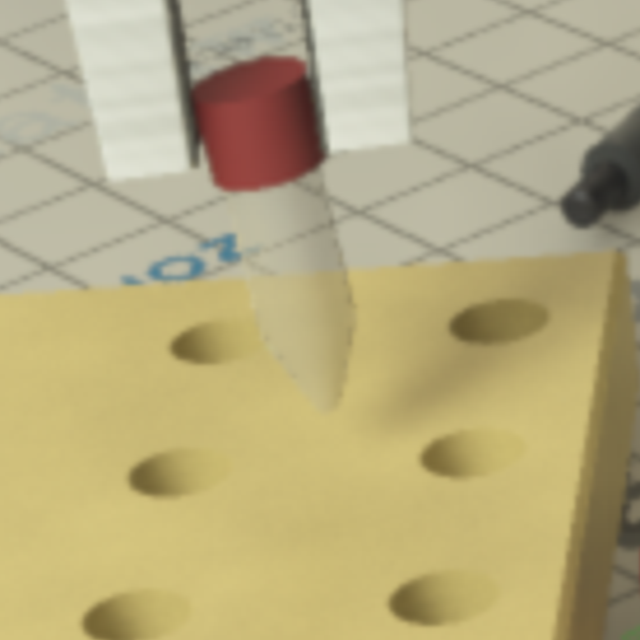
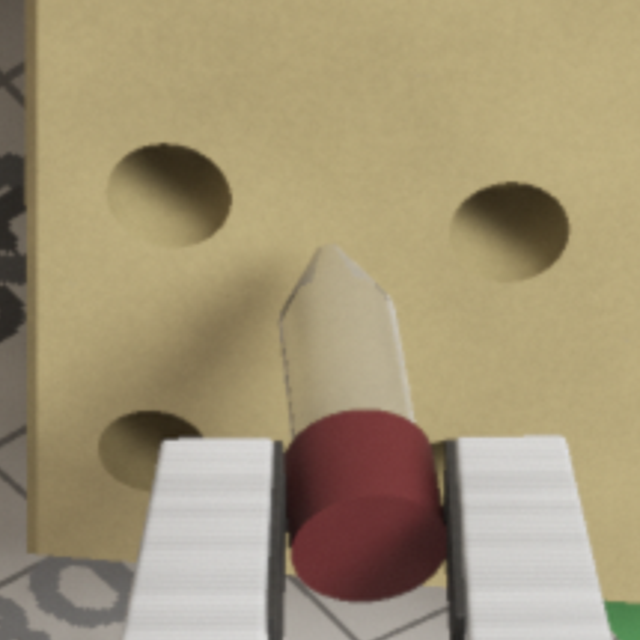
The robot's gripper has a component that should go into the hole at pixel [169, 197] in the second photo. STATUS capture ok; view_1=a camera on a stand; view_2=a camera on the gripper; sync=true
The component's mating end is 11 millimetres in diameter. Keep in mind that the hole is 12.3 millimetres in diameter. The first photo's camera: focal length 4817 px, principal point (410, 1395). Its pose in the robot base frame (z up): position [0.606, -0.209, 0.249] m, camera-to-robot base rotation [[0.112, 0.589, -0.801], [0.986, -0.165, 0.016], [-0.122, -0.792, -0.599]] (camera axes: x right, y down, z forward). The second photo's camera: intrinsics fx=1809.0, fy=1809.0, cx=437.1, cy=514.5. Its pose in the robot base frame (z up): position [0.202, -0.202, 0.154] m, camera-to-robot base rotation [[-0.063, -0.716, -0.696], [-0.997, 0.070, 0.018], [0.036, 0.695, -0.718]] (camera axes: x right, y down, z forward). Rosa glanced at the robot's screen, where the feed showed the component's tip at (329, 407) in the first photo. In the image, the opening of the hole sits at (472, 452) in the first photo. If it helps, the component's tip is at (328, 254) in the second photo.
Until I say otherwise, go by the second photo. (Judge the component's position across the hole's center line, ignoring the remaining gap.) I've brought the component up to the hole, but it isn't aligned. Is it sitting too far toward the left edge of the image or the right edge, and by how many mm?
The right edge, 15.8 mm

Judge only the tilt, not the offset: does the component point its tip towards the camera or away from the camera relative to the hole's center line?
towards

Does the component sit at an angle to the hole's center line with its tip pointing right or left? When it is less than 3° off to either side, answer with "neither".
left
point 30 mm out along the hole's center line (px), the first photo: (441, 205)
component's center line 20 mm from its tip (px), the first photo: (288, 242)
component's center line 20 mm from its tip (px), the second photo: (348, 395)
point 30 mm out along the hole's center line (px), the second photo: (144, 393)
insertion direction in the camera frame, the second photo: [-0.04, -0.70, 0.72]
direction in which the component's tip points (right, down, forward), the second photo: [-0.13, -0.73, 0.67]
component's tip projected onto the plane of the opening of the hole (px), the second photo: (328, 214)
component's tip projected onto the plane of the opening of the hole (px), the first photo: (336, 461)

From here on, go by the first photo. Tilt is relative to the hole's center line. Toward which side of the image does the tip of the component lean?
Right

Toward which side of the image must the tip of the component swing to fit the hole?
Left
